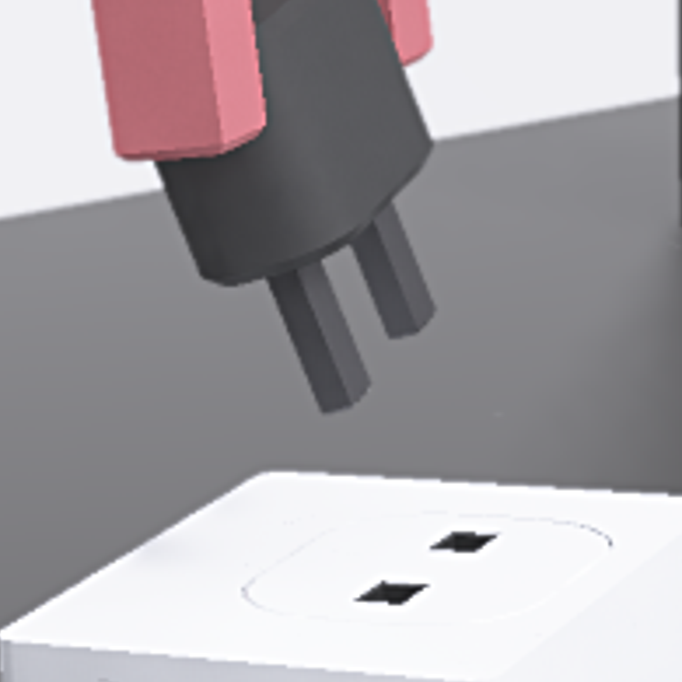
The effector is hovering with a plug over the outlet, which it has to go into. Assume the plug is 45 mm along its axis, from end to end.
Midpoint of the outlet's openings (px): [428, 567]
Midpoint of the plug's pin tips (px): [381, 364]
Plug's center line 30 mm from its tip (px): [286, 129]
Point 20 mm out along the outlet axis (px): [423, 401]
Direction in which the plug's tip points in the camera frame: [0.42, 0.86, 0.29]
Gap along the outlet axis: 24 mm
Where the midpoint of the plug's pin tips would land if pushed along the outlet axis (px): [388, 563]

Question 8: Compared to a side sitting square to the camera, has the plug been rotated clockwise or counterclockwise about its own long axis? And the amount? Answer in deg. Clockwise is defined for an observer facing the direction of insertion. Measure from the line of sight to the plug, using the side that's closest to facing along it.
Clockwise, 27°

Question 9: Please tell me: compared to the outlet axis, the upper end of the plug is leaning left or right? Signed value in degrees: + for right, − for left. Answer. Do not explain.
-19

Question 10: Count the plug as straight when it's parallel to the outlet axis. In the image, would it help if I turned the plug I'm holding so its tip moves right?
No

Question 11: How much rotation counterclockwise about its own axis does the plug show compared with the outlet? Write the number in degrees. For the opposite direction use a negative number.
+1

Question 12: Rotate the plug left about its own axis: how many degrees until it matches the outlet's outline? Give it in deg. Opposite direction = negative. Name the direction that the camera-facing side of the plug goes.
+1

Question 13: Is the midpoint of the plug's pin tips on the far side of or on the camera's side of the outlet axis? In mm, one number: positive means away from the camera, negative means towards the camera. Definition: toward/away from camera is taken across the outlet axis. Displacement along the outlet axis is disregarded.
+2
